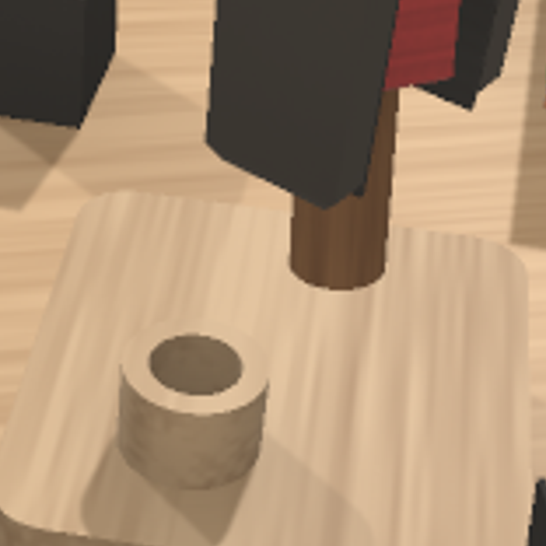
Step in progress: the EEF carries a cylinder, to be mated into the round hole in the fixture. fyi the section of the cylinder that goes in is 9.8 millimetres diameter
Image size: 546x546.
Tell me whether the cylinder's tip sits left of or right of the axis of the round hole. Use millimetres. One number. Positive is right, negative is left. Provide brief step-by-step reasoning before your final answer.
Bottom at (337, 265), round hole at (195, 364)
Gap along the axis ≈ 12.3 mm
Pushed straight in, it lands at (322, 357)
Its miss has a component of 125.3 px right
Scale that way ≈ 9.44 px/mm
Offset = 125.3 / 9.44 = 13.3 mm
=> +13.3
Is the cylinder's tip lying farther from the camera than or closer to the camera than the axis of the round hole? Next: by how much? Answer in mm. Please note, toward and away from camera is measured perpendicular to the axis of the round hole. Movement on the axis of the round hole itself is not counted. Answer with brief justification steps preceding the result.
Bottom at (337, 265), round hole at (195, 364)
Gap along the axis ≈ 12.3 mm
Pushed straight in, it lands at (322, 357)
Its miss has a component of 23.0 px farther from the camera
Scale that way ≈ 5.97 px/mm
Offset = 23.0 / 5.97 = 3.9 mm
=> 3.9 mm farther
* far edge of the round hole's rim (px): (200, 335)
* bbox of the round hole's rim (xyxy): [148, 334, 243, 395]
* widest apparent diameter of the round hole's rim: 95 px
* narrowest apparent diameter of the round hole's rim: 60 px
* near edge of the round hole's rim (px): (190, 395)
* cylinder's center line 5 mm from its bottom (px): (339, 222)
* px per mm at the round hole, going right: 9.4
